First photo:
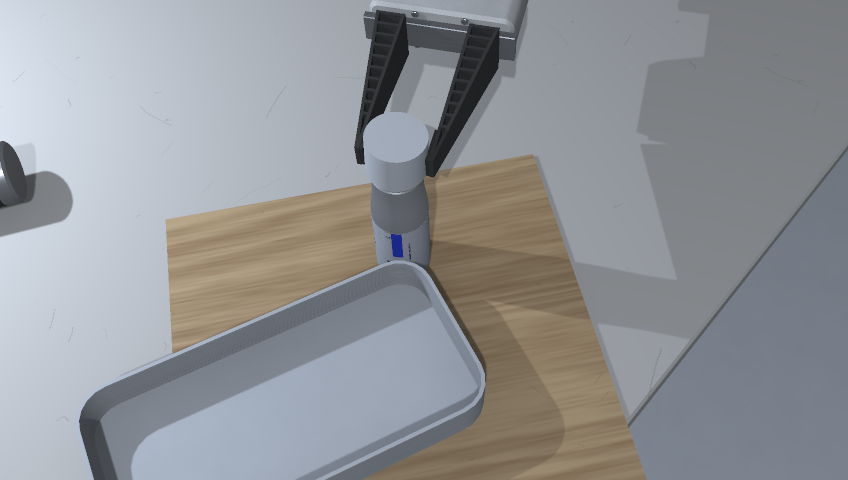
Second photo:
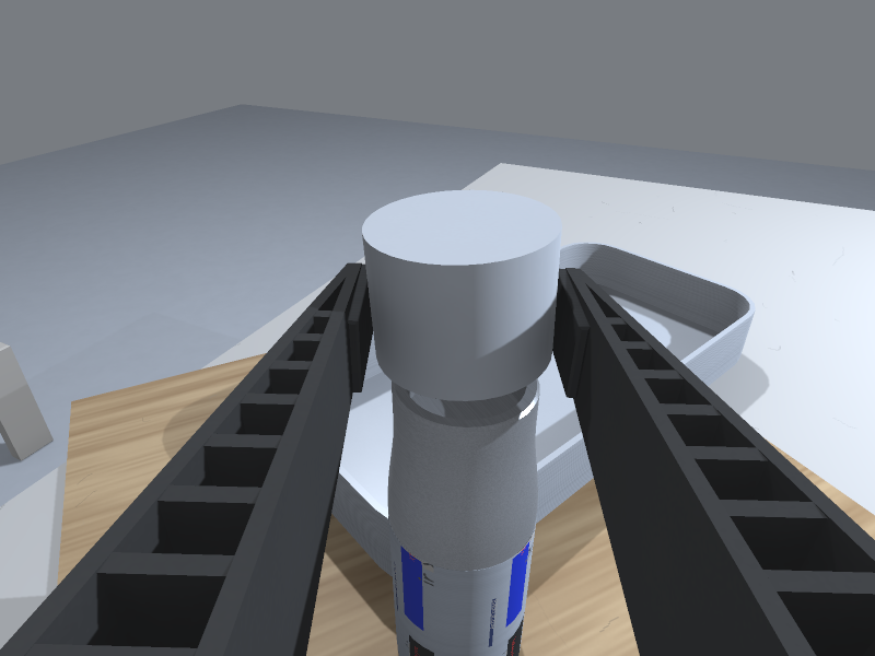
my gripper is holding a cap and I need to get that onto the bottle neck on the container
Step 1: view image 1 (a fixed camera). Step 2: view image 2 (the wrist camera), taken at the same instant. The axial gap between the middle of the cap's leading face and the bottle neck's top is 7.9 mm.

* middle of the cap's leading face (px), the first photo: (396, 166)
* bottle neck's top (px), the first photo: (396, 172)
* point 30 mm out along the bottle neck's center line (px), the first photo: (394, 141)
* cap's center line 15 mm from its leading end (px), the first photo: (396, 151)
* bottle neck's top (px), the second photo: (465, 379)
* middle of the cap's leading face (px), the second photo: (463, 346)
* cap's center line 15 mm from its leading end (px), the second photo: (462, 287)
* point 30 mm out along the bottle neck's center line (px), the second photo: (468, 259)
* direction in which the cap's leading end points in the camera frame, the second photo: [0.05, 0.85, 0.52]
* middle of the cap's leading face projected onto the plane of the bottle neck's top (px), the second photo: (462, 375)
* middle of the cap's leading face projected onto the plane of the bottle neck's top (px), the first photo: (397, 174)
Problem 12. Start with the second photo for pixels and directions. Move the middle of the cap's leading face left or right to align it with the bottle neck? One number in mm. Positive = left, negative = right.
-0.6
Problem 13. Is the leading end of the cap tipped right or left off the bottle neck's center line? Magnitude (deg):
2 degrees right
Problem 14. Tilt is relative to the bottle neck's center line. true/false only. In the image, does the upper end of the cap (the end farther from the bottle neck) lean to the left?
true
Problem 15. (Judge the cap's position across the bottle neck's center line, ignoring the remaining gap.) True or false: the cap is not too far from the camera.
False
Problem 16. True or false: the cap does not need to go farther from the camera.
True
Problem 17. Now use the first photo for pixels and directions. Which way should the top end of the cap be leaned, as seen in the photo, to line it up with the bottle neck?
Left
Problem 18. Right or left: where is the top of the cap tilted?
right
